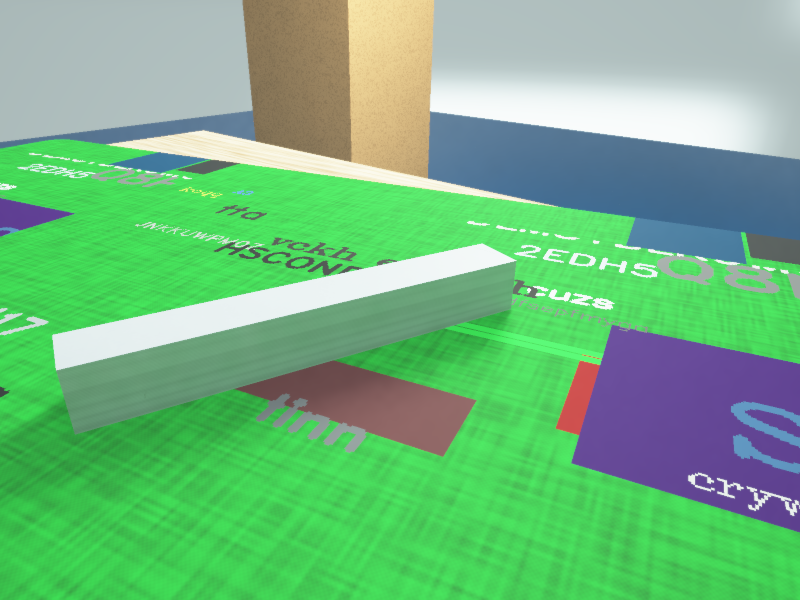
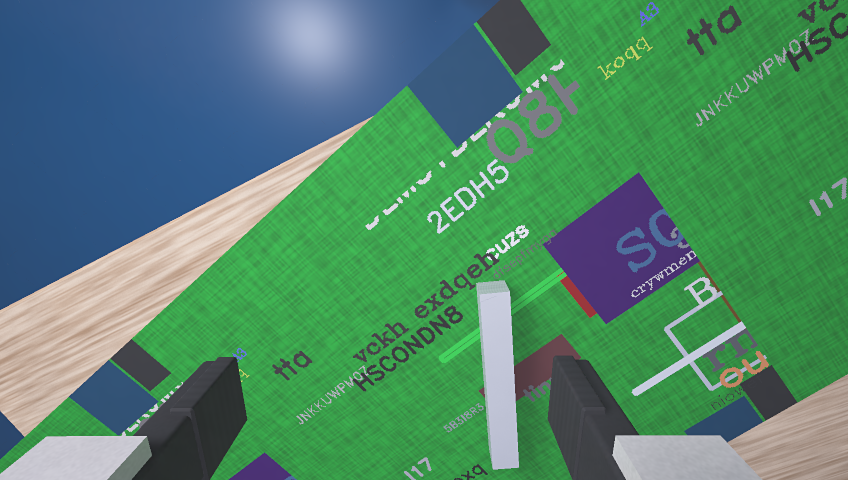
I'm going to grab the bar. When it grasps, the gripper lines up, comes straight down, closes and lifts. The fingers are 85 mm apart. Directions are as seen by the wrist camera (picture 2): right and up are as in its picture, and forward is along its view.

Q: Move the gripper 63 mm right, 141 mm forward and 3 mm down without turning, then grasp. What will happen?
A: It's held firmly, and lifts cleanly.

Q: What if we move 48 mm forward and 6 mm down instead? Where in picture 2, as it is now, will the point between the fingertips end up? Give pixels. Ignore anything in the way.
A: (404, 358)

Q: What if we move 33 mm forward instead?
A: (402, 352)

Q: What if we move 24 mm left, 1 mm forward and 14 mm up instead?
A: (311, 338)

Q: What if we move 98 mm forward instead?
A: (409, 317)
